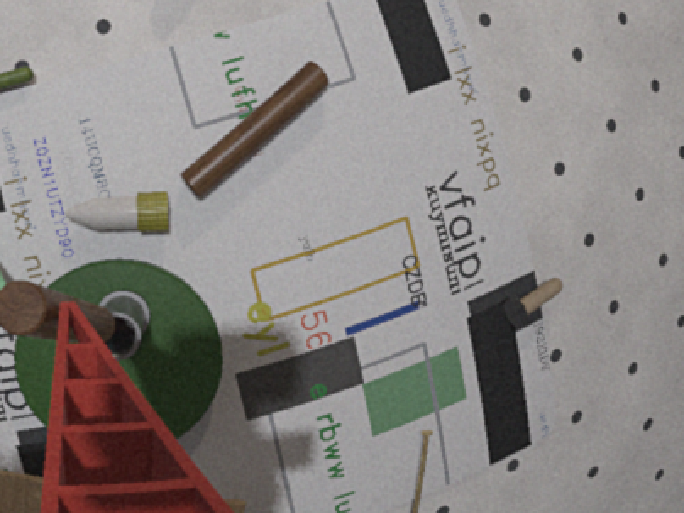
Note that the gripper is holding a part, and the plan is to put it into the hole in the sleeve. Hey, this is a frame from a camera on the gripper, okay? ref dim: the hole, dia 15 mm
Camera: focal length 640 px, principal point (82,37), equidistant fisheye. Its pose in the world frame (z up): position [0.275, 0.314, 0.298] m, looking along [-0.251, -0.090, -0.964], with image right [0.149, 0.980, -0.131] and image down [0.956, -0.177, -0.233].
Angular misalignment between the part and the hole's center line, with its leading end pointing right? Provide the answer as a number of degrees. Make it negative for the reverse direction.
8
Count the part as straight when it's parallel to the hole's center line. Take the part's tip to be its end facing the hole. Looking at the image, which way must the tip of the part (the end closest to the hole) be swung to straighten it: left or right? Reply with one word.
left
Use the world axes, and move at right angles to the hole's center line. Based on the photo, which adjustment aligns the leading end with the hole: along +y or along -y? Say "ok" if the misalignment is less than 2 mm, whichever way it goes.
+y
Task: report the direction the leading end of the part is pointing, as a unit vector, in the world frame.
[0.28, 0.10, -0.96]
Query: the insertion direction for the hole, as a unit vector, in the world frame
[0.00, 0.00, -1.00]
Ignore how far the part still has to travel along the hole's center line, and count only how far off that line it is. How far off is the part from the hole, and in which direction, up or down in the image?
4.9 mm up
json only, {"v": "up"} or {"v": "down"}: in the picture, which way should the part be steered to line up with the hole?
{"v": "down"}
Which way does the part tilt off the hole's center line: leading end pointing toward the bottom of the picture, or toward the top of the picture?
Down
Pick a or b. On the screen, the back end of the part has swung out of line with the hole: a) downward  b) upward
b
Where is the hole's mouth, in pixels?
(115,336)
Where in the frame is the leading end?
(96,325)
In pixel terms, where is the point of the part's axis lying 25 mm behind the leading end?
(77,321)
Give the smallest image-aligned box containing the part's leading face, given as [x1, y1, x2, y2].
[79, 307, 113, 342]
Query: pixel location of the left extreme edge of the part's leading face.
(79,324)
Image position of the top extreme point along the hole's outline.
(115,317)
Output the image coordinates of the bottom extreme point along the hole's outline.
(115,355)
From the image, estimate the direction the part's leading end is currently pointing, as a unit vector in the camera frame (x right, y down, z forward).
[0.27, 0.47, 0.84]
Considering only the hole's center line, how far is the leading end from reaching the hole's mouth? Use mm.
Unclear when looking along the axis: probably 0 to 10 mm. A look from the side would settle it.
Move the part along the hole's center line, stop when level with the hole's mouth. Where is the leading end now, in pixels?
(97,324)
